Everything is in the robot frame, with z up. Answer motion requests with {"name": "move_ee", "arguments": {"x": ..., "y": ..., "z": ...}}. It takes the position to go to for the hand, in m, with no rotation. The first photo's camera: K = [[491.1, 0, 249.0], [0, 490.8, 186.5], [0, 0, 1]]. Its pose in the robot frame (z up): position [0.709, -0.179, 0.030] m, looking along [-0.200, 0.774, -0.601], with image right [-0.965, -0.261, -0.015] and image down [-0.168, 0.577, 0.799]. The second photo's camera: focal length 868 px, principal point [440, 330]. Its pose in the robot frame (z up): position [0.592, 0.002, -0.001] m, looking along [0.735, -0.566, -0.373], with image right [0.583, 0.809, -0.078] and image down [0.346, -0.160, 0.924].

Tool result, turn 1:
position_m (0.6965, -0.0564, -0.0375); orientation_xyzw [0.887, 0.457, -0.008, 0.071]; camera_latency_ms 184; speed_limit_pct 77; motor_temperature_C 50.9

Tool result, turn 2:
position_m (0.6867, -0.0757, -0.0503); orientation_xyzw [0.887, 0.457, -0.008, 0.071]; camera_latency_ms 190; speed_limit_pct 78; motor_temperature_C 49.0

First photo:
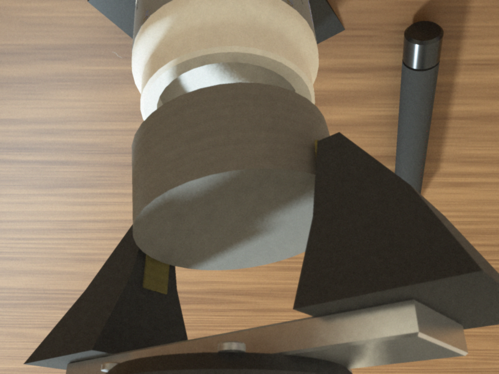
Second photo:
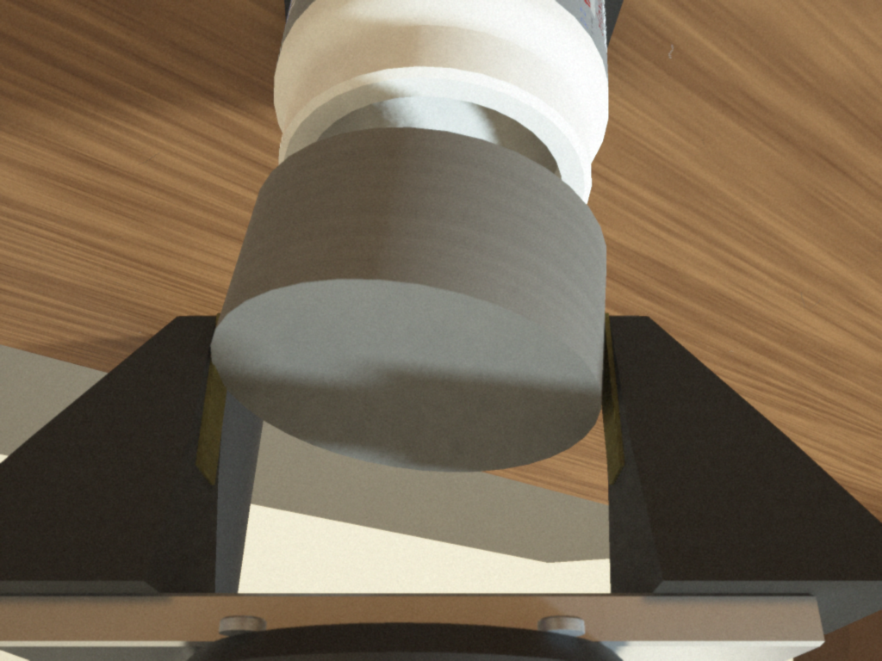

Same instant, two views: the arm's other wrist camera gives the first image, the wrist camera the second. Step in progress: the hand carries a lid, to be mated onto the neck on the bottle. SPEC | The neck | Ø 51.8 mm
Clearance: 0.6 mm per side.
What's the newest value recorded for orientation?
[0.887, 0.457, -0.008, 0.071]
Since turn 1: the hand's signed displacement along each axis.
(-0.0098, -0.0193, -0.0128)
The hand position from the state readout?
(0.6867, -0.0757, -0.0503)
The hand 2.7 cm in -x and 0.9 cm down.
{"name": "move_ee", "arguments": {"x": 0.6597, "y": -0.0757, "z": -0.0593}}
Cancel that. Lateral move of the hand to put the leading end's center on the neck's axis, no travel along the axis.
{"name": "move_ee", "arguments": {"x": 0.6869, "y": -0.0759, "z": -0.0503}}
